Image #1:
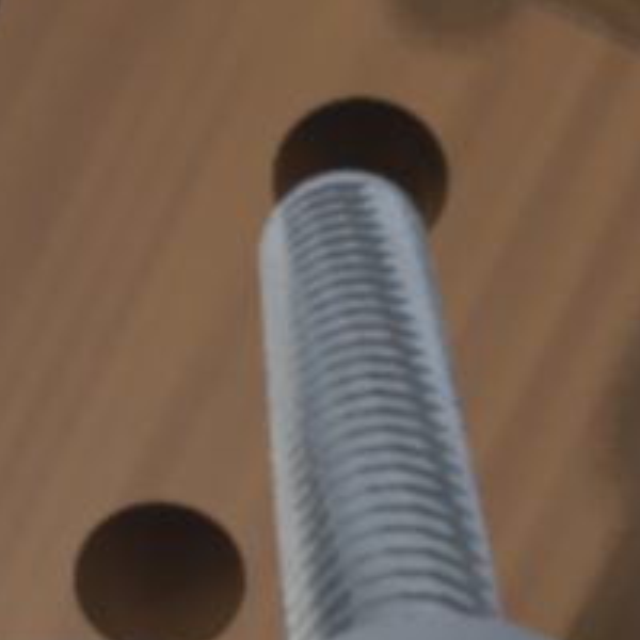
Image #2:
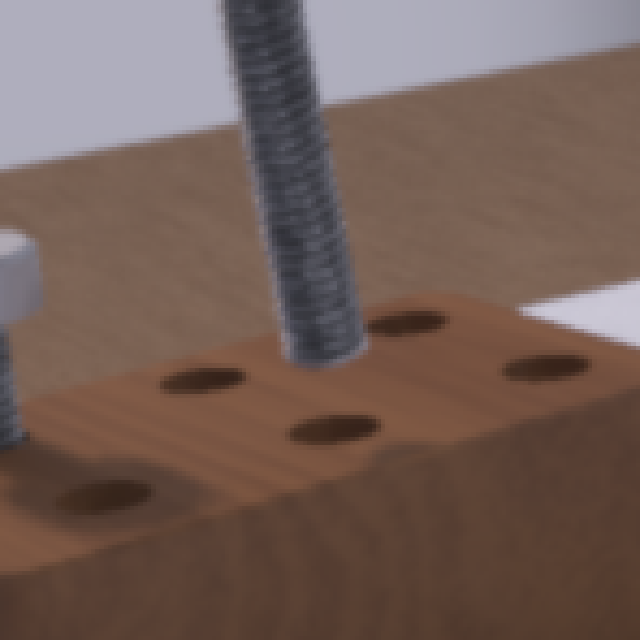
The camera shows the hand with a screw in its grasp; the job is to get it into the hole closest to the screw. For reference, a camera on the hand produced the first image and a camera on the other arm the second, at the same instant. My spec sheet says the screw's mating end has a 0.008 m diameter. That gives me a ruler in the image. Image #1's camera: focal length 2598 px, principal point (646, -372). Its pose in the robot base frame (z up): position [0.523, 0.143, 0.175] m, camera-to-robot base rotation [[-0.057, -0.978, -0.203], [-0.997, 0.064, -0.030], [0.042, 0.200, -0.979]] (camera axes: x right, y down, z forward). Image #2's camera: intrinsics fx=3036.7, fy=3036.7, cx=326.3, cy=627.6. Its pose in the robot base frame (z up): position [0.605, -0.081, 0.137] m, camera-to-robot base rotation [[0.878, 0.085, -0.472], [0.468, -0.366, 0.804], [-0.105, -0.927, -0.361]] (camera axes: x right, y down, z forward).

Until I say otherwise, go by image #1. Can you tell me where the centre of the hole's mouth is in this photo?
(360, 180)

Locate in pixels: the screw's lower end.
(343, 244)

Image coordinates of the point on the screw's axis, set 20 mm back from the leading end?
(372, 461)

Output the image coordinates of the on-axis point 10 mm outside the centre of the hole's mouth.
(346, 267)

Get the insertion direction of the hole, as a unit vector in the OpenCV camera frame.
[-0.04, -0.20, 0.98]

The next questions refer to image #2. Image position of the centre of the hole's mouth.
(334, 429)

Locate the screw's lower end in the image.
(327, 352)

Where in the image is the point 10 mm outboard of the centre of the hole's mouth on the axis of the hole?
(323, 326)

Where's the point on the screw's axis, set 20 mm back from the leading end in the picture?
(287, 148)

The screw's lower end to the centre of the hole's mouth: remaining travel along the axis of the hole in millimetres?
7.4 mm

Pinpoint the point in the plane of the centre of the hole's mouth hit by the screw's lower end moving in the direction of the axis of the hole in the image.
(335, 428)

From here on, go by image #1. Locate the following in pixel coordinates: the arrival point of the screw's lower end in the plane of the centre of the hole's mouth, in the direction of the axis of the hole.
(354, 181)

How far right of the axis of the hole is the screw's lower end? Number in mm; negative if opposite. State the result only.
-0.3

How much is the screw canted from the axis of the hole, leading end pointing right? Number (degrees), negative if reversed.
-7.3

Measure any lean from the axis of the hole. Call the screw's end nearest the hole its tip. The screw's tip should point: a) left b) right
b
